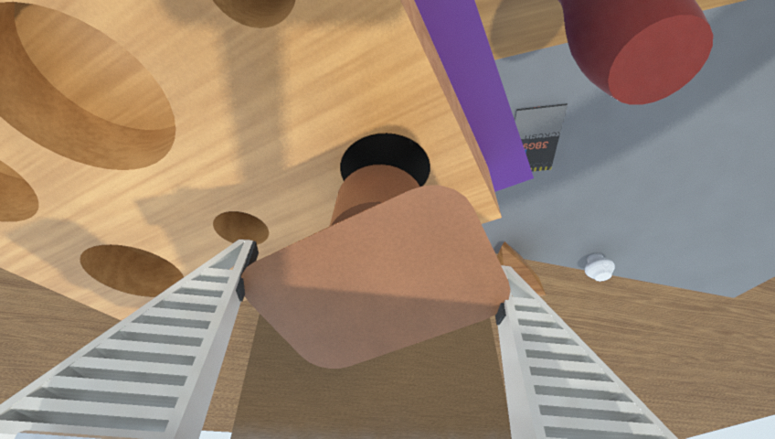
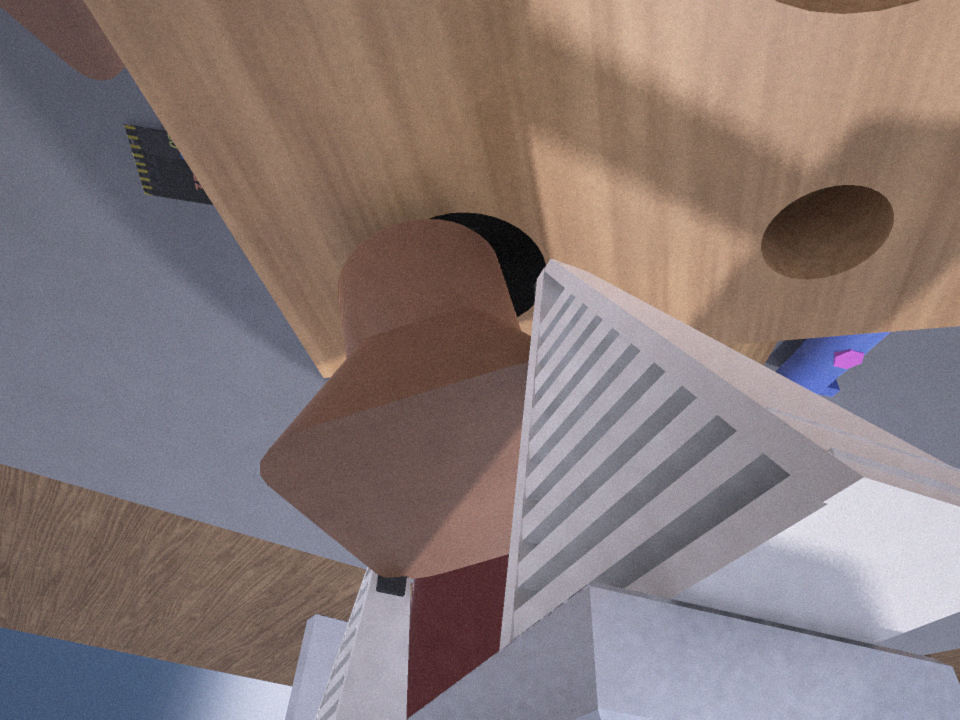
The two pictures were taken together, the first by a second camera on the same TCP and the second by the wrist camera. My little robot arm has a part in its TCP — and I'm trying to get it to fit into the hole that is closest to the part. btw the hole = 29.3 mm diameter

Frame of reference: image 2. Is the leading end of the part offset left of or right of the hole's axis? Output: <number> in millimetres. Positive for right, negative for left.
-9.0

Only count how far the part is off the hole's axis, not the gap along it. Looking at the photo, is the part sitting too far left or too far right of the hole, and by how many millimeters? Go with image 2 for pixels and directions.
Too far left, 9.0 mm

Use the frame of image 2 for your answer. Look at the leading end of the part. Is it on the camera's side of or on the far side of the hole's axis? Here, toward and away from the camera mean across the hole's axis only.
Camera's side

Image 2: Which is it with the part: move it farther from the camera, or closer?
Move it farther from the camera, 2.9 mm.

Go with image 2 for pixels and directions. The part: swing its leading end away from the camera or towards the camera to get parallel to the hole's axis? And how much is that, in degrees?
Away, 1 degree

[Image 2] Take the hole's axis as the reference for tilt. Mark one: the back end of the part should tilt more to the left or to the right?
left
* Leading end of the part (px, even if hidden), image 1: [380, 203]
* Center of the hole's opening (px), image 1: [385, 170]
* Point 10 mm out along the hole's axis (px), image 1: [385, 192]
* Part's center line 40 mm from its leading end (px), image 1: [375, 284]
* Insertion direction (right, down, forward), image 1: [-0.01, -0.75, 0.66]
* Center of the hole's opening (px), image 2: [469, 274]
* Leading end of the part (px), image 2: [418, 278]
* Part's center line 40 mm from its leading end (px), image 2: [464, 478]
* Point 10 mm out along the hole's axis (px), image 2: [464, 313]
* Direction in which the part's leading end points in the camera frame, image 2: [-0.22, -0.79, 0.57]
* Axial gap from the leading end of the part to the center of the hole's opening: 5.7 mm
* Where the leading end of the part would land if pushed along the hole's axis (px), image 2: [422, 256]
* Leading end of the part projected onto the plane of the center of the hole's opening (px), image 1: [380, 191]
